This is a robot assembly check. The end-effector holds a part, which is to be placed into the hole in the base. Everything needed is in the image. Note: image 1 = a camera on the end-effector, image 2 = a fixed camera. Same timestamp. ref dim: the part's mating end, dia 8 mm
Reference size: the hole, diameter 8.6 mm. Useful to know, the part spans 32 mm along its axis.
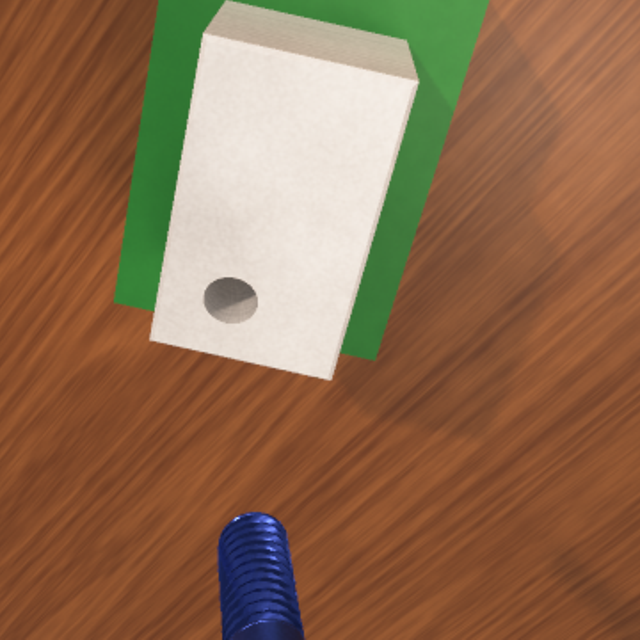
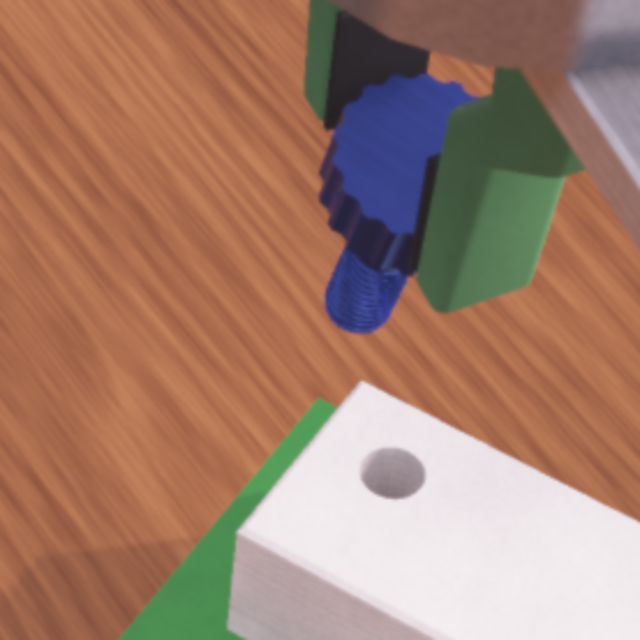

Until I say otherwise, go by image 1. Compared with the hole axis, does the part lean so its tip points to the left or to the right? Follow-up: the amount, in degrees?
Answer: Left, 9°
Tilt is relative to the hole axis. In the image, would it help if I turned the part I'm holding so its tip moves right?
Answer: Yes
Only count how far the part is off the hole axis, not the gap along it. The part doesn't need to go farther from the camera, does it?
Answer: No, it doesn't.
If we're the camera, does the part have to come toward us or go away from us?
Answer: toward us
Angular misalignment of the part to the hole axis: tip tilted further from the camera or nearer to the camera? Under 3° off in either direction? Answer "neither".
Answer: Further
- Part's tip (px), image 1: [252, 541]
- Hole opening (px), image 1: [230, 300]
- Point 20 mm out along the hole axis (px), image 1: [208, 392]
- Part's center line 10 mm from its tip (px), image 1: [260, 616]
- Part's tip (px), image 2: [356, 304]
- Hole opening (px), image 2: [392, 473]
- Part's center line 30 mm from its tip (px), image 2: [421, 165]
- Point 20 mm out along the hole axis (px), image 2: [412, 367]
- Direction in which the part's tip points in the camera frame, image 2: [-0.13, 0.29, 0.95]
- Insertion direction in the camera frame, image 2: [-0.02, 0.53, 0.85]
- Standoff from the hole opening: 36 mm
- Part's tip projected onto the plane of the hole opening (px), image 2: [327, 501]
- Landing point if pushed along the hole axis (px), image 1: [278, 335]
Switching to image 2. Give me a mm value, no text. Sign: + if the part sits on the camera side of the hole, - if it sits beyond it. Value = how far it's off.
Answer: 6
